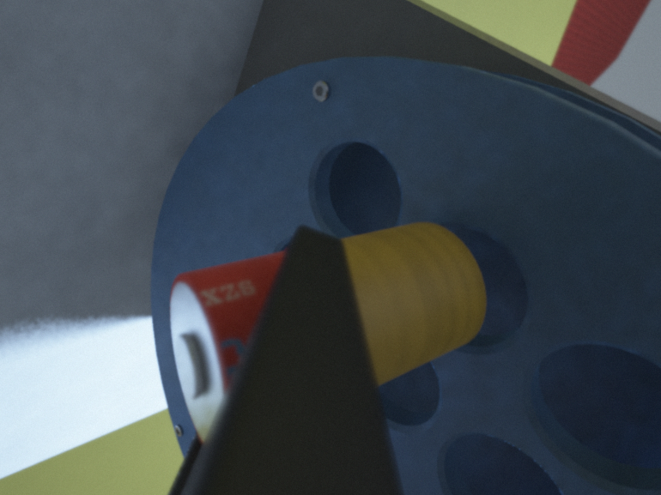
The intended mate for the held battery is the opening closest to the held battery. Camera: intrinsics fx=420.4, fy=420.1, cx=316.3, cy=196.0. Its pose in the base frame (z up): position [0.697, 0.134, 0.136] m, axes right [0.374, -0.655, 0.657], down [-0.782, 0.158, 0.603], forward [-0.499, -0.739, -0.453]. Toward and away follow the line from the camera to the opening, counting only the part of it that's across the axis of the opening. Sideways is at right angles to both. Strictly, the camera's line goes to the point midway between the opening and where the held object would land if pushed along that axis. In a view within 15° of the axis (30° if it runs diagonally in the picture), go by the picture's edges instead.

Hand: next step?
Swing the held battery's rear end 11° toward the bottom of the picture and 10° to the near side, pivoting on its tip. Shift the held battery 4.0 mm toward the bottom of the picture and 0.6 mm to the near side. Then guide it straight in.

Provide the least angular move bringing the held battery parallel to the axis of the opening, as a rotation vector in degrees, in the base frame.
[13, 0, -8]
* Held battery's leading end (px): [432, 283]
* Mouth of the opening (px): [459, 288]
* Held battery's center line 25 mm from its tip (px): [334, 316]
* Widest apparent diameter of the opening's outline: 134 px
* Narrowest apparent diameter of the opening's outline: 107 px
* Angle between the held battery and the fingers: 54°
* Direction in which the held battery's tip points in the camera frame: [0.83, -0.12, 0.54]
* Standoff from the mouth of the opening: 6.0 mm
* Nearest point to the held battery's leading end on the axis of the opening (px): [447, 298]
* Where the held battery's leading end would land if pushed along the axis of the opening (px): [444, 274]
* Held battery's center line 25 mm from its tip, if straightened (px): [363, 330]
